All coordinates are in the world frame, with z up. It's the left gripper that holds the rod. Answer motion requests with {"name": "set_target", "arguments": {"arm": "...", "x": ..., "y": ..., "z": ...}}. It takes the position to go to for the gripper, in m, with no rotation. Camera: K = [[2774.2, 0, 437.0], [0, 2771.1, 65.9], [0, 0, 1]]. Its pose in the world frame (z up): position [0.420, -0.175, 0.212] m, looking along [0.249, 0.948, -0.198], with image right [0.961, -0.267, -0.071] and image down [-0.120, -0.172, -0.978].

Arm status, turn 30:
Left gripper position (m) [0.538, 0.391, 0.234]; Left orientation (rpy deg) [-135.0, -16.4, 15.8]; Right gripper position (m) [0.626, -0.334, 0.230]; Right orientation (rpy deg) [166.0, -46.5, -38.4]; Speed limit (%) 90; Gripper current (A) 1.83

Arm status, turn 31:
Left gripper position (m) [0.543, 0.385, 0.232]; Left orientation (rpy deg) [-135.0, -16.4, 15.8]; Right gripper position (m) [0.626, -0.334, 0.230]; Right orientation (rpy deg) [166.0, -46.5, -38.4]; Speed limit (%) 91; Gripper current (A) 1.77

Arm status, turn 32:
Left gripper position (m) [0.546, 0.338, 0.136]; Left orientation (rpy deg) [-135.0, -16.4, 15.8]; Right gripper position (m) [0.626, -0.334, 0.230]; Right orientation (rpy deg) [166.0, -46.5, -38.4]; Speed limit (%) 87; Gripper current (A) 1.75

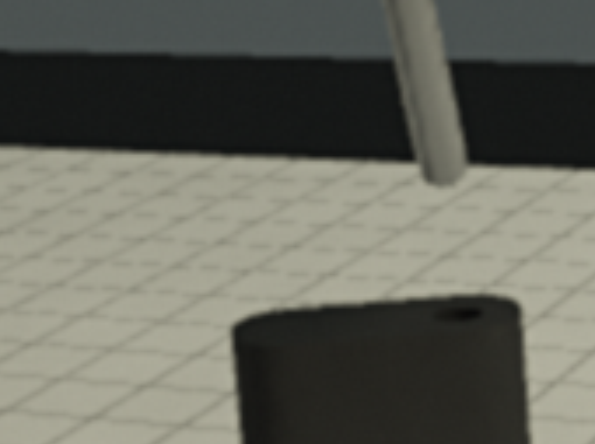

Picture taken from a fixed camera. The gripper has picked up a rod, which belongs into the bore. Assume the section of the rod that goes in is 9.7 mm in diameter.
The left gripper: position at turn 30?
[0.538, 0.391, 0.234]
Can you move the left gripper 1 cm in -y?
{"name": "set_target", "arguments": {"arm": "left", "x": 0.546, "y": 0.328, "z": 0.136}}
